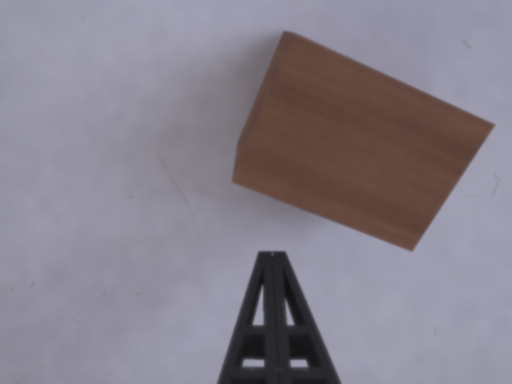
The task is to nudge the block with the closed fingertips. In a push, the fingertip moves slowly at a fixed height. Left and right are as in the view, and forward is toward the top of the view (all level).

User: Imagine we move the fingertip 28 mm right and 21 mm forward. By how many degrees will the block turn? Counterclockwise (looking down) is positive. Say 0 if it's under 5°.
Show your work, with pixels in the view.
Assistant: The push goes from (271, 260) to (381, 190).
In the view, it goes mostly right.
The center of mass is at (344, 134). Projected to the push's height, it's at (349, 140).
The push's line passes below the center of mass.
Pushing right, below the center of mass, turns it counterclockwise.
Answer: 26
